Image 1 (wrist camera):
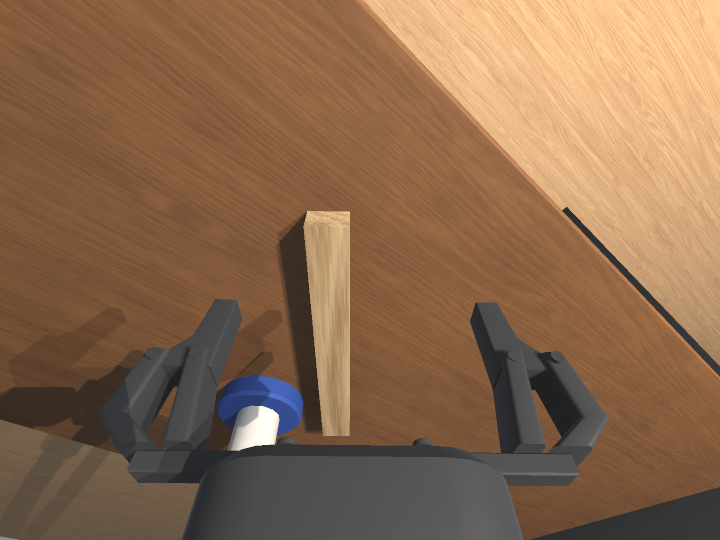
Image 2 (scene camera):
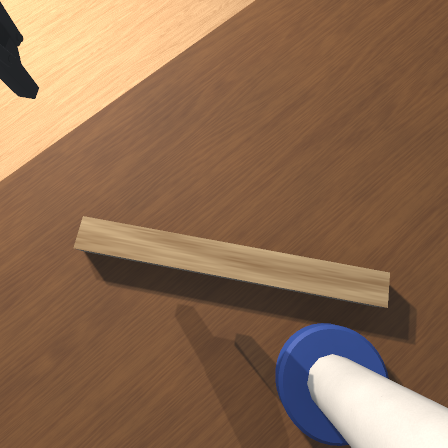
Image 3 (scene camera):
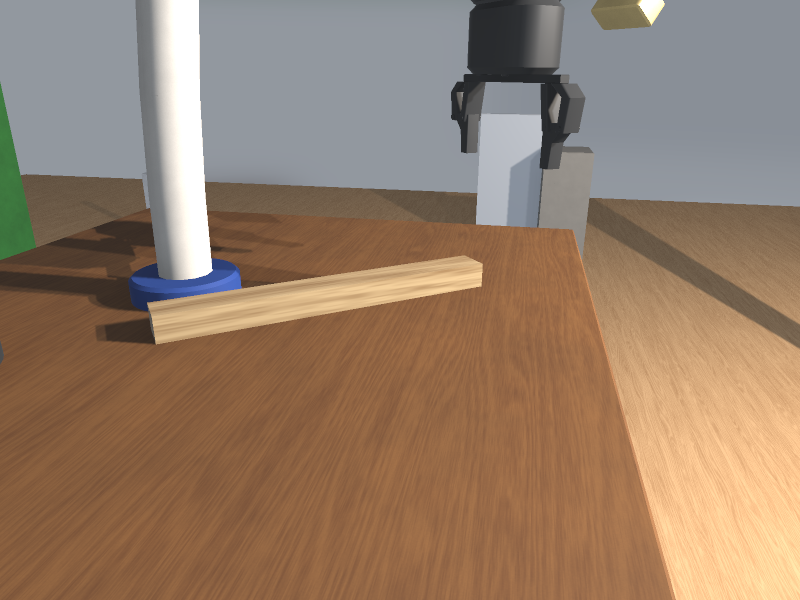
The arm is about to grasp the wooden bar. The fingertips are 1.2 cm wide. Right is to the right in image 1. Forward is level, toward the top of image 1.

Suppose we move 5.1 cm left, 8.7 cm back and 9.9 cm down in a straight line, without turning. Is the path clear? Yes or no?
Yes
